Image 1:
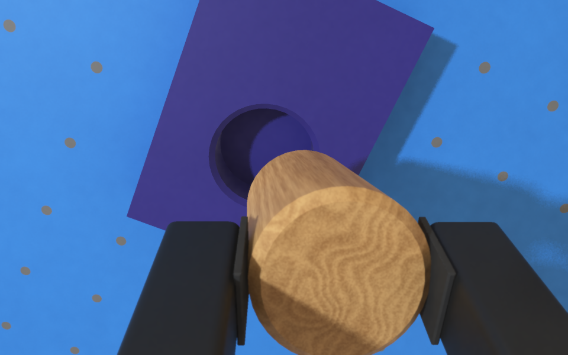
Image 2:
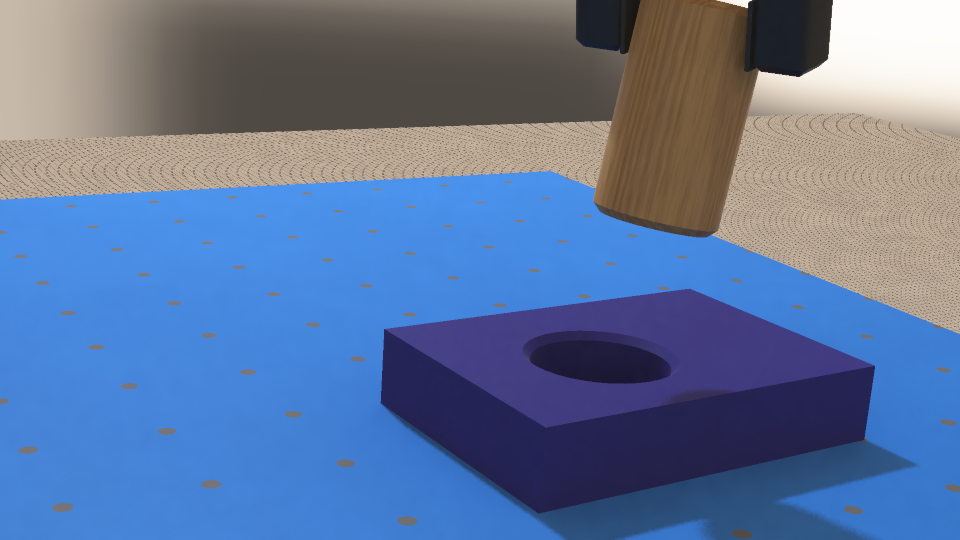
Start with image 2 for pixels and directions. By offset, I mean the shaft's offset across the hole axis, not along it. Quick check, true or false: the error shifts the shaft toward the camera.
True
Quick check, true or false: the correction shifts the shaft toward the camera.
False
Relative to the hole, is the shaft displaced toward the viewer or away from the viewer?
Toward the viewer
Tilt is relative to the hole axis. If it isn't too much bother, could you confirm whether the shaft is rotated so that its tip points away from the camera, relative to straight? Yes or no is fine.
No
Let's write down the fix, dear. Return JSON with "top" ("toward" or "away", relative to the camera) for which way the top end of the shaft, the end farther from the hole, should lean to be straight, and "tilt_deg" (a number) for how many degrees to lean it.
{"top": "toward", "tilt_deg": 7}
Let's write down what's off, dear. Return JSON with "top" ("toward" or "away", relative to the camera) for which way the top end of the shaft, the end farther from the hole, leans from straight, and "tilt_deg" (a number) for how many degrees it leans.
{"top": "away", "tilt_deg": 7}
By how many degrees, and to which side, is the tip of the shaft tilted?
8° to the left
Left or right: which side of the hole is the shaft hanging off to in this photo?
right
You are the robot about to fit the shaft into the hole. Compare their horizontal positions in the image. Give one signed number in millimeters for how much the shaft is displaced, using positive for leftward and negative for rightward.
-9.7 mm
